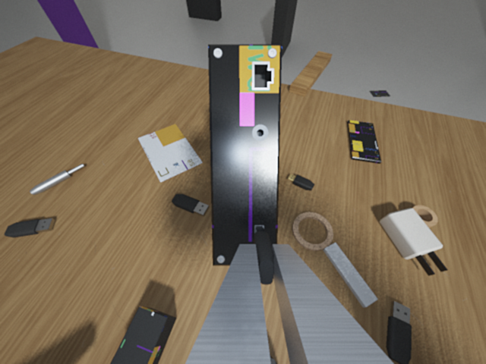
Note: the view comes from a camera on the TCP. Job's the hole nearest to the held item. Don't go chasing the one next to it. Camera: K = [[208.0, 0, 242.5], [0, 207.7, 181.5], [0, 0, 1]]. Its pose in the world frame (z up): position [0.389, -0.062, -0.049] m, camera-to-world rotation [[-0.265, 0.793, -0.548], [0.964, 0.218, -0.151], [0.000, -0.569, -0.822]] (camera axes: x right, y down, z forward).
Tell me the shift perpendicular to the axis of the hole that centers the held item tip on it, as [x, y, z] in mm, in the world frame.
[0.0, 0.0, 0.0]
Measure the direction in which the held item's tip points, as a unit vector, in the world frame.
[-0.65, -0.18, -0.74]
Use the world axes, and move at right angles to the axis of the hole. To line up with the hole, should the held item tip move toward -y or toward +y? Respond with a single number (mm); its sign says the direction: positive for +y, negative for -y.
0.0
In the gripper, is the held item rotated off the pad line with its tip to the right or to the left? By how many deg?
0 degrees
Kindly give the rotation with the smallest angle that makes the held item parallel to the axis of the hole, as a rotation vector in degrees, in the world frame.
[0, 0, 0]
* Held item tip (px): (259, 235)
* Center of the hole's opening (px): (259, 235)
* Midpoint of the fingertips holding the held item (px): (263, 255)
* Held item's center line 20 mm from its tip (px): (262, 250)
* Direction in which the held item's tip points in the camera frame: [0.00, -0.13, 0.99]
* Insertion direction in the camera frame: [0.00, -0.13, 0.99]
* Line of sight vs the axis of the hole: 22 degrees
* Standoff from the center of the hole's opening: 0.2 mm
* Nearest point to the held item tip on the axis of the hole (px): (259, 235)
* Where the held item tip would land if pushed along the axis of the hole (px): (259, 235)
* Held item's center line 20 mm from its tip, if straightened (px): (262, 250)
